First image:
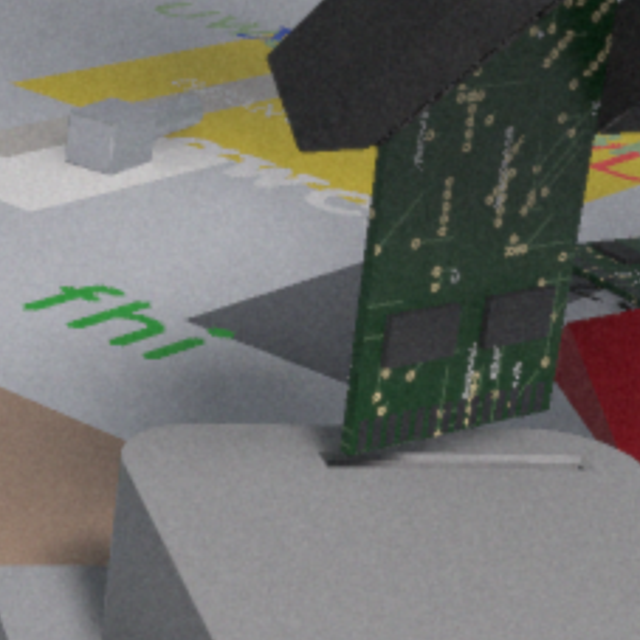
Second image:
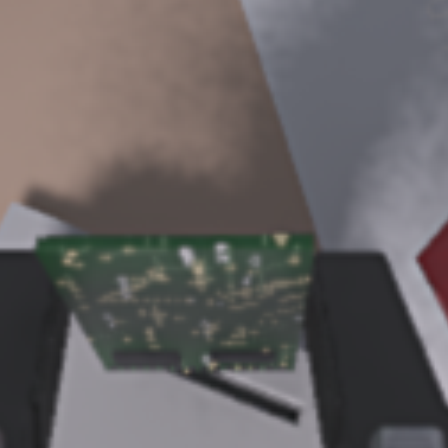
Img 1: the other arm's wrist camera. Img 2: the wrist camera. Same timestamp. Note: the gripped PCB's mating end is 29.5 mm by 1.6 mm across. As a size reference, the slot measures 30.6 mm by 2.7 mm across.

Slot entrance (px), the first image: [458, 461]
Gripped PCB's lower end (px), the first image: [447, 430]
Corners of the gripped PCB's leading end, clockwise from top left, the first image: [339, 451], [539, 406], [548, 411], [349, 456]
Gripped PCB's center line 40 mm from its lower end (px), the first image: [499, 73]
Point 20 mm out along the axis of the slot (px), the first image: [489, 292]
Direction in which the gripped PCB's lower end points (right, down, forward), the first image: [-0.10, 0.88, 0.47]
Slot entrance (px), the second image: [210, 376]
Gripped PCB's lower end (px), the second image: [200, 366]
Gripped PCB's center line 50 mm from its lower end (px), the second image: [182, 284]
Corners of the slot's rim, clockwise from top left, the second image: [125, 332], [303, 406], [297, 422], [118, 347]
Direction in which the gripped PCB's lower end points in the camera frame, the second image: [0.05, 0.41, 0.91]
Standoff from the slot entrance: 3.5 mm
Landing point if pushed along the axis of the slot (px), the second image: [200, 370]
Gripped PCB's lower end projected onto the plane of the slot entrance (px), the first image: [442, 459]

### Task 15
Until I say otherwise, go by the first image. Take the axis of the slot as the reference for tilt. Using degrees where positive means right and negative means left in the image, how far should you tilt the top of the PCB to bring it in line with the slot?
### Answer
2°

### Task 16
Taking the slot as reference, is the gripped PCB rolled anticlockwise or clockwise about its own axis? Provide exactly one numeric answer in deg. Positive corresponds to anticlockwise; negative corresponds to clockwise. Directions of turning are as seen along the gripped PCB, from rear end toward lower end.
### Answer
22

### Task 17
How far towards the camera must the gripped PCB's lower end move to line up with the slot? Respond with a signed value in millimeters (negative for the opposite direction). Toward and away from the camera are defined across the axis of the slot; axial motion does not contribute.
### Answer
-0.4

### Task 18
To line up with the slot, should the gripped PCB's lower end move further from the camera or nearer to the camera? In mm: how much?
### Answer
Further, 0.4 mm

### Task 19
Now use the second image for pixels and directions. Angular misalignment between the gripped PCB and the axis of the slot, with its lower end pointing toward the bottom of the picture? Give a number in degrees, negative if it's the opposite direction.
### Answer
1
